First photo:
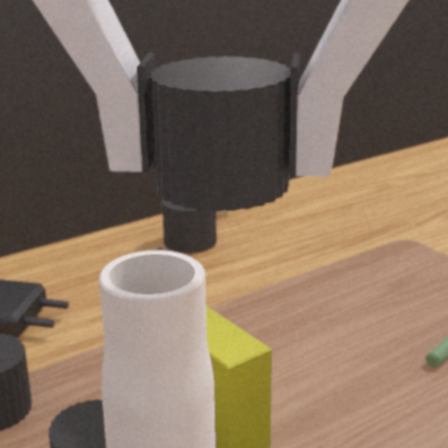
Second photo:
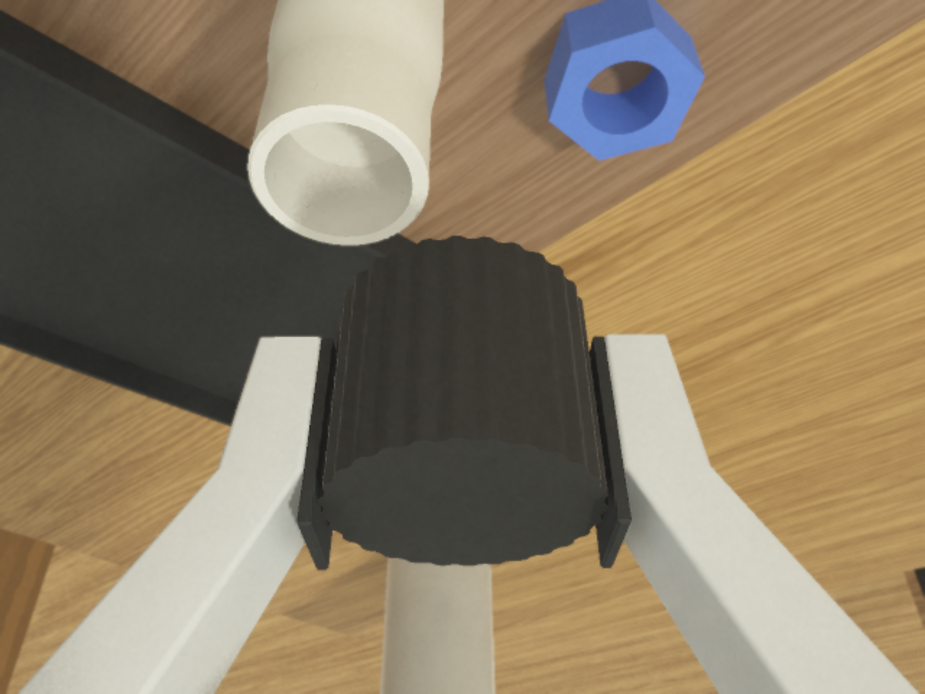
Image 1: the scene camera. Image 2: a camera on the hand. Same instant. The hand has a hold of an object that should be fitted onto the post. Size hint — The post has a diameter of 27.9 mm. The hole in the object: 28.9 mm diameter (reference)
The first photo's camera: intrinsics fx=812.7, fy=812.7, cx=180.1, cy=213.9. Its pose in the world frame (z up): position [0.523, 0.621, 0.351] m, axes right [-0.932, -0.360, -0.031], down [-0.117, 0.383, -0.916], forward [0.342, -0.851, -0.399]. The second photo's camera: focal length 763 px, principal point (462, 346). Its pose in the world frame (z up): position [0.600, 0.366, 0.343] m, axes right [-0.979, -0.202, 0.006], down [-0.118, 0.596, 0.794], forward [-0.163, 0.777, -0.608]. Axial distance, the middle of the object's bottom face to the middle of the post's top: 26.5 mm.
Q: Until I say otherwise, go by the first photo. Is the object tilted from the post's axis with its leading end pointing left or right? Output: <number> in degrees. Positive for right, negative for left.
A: 0
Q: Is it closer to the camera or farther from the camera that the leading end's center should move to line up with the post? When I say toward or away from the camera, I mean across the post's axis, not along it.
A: farther
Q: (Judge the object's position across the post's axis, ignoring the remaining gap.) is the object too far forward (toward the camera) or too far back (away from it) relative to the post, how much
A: too far forward, 5 mm
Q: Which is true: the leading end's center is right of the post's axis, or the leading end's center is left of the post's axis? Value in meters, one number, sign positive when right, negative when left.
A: 0.018
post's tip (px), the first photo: (152, 273)
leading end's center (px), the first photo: (221, 184)
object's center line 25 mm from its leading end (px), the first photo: (220, 84)
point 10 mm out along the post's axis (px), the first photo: (150, 239)
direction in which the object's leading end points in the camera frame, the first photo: [0.03, 0.92, 0.40]
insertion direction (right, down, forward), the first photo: [0.03, 0.92, 0.40]
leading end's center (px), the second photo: (462, 322)
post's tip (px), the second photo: (339, 183)
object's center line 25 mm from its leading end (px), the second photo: (463, 488)
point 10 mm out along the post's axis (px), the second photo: (332, 228)
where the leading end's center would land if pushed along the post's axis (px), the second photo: (461, 192)
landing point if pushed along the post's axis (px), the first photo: (222, 280)
